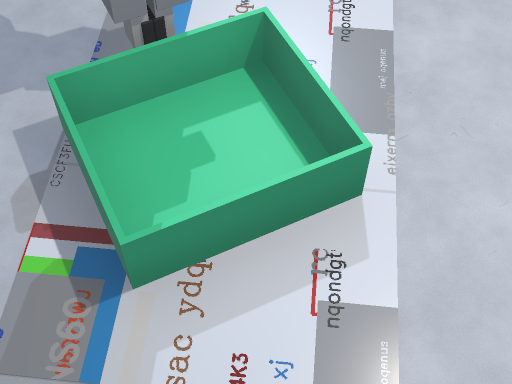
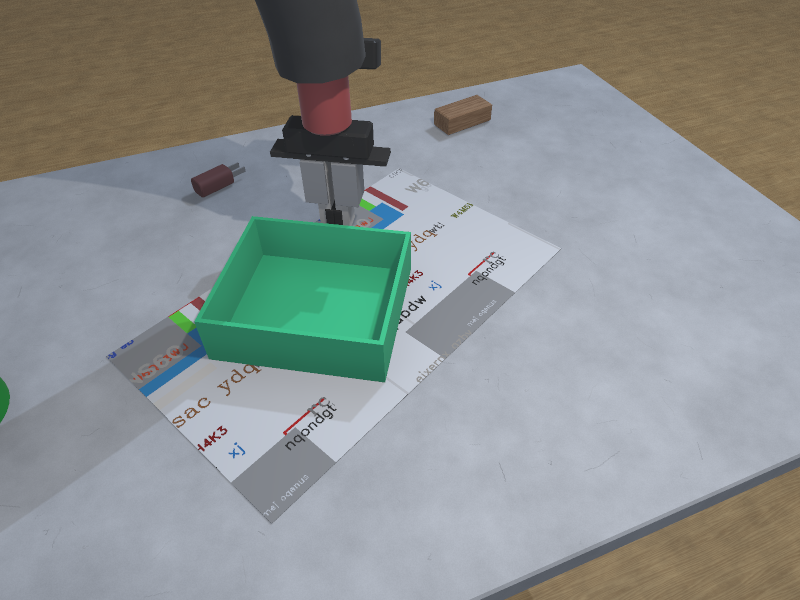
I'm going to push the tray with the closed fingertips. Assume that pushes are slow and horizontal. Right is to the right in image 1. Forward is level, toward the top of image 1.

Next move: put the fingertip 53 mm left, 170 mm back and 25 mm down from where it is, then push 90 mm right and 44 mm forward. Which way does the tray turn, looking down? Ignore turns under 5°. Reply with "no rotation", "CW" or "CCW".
CCW
